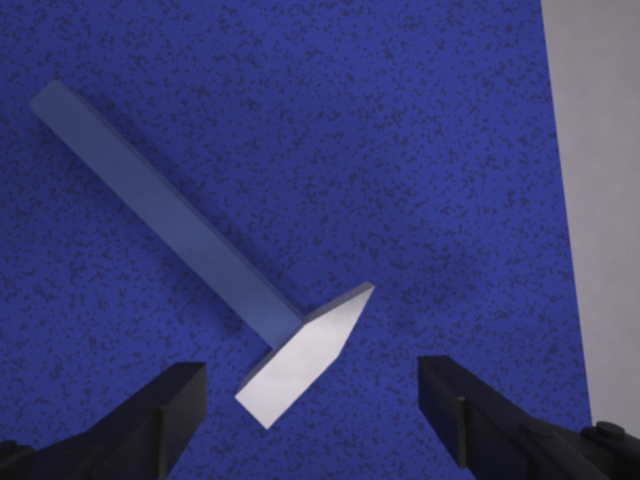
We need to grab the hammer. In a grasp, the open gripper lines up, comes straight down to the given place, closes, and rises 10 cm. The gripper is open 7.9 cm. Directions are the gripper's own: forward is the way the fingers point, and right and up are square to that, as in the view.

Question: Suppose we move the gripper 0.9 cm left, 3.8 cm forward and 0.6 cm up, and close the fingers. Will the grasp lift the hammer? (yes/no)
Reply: yes

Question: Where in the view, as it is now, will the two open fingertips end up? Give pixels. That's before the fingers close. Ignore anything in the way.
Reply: [214, 340] and [373, 336]

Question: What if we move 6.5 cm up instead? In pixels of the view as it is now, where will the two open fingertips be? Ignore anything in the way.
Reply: [205, 212] and [413, 210]
